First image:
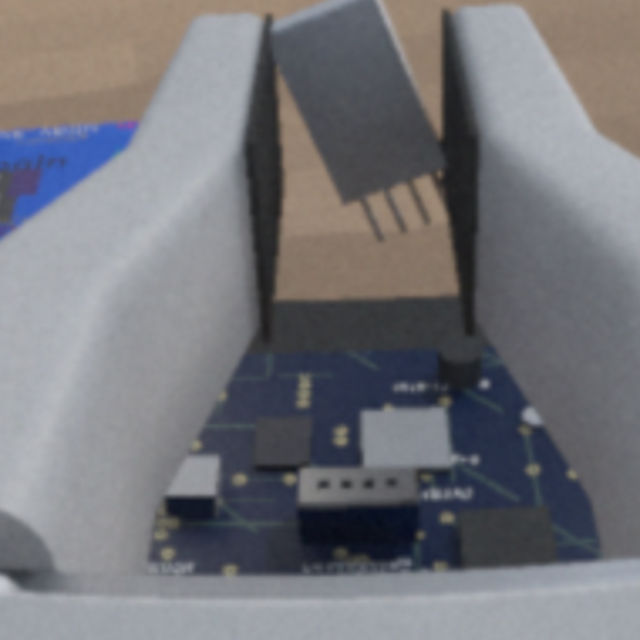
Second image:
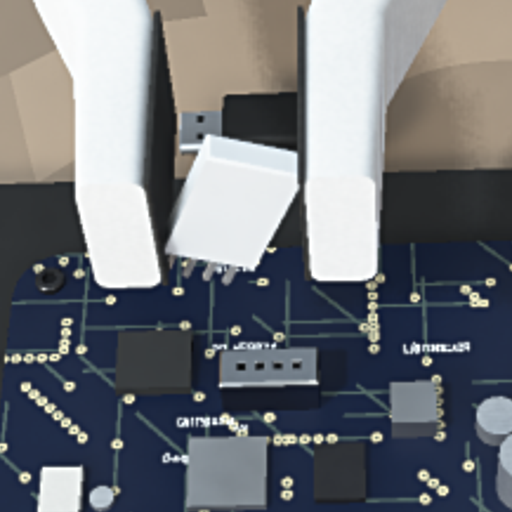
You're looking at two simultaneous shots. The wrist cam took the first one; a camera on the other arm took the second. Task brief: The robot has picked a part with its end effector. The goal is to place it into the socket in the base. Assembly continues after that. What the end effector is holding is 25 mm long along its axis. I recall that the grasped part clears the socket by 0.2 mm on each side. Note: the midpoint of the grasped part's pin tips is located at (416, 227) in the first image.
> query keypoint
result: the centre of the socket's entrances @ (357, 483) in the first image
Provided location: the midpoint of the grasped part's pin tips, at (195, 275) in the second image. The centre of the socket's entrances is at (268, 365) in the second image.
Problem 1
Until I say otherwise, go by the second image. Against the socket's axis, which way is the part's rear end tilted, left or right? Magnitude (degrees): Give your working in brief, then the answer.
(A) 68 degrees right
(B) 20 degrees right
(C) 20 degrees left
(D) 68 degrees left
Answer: Tip at (195, 275)
20 mm back along its center line: (242, 183)
If it were straight, that would be at (178, 169)
The difference has a component of 61.0 px right
At about 8.89 px/mm, that's 61.0 / 8.89 = 6.9 mm
Its rear end leans asin(6.9 / 20) = 20° that way, so its tip points left
Answer: B
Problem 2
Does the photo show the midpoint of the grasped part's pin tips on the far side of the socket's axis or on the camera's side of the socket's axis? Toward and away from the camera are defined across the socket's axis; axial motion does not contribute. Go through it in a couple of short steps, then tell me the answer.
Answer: The second image: tip at (195, 275), socket at (268, 365)
The first image: tip at (416, 227), socket at (357, 483)
Let g be the gap along the axis, d the offset away from the second image's camera, and s the offset to the right in the second image
s ≈ -7.8 mm
In the second image it looks 11.8 mm out along the axis: 0.56 g + 0.83 d + 0.02 s = 11.8
In the first image it looks 25.8 mm out along the axis: 0.7 g - 0.71 d - 0.08 s = 25.8
Solving: g = 30.0 mm, d = -5.9 mm
Answer: camera's side
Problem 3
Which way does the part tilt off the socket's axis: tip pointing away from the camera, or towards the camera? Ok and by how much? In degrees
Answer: 6 degrees away
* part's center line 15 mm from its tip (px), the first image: (360, 102)
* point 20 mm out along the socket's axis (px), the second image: (259, 278)
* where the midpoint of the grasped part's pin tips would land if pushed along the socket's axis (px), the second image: (217, 408)
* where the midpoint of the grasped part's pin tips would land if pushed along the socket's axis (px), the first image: (416, 441)
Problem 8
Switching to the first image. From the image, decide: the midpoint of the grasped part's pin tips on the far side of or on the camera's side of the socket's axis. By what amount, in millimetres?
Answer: 6.9 mm to the far side
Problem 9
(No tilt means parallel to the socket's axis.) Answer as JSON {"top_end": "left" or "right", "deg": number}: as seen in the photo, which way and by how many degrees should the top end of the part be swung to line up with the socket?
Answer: {"top_end": "right", "deg": 21}
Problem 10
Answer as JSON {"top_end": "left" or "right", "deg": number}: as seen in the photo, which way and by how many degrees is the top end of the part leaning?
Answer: {"top_end": "left", "deg": 21}
